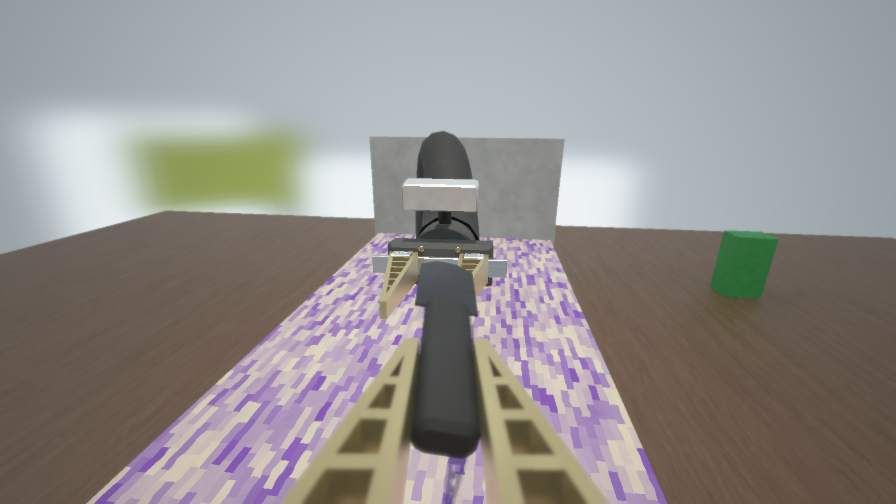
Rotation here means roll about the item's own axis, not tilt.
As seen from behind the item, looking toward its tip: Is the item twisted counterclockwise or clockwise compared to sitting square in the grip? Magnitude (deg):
12° clockwise
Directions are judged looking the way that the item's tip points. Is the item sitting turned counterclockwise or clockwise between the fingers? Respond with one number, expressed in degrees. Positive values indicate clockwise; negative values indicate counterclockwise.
+12
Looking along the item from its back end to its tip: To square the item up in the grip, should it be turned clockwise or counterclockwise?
Counterclockwise
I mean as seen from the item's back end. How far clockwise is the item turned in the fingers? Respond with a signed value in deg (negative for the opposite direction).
+12
